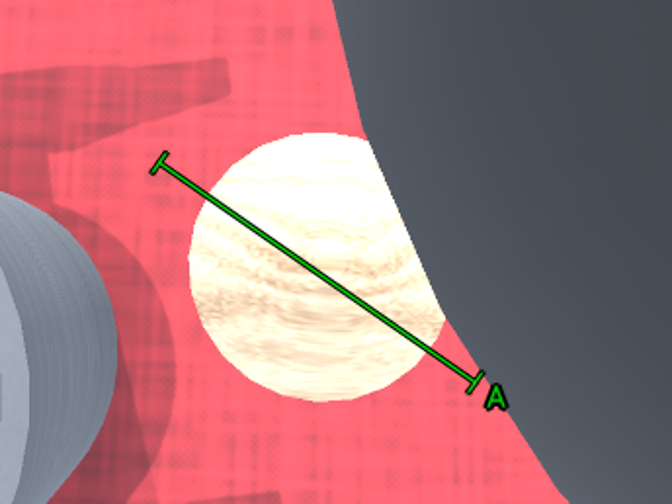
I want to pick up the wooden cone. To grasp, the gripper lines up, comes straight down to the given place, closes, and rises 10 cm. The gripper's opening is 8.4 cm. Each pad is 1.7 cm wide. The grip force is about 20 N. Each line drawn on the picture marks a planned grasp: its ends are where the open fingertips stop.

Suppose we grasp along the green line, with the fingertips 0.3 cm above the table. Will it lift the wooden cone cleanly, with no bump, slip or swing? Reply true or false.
false
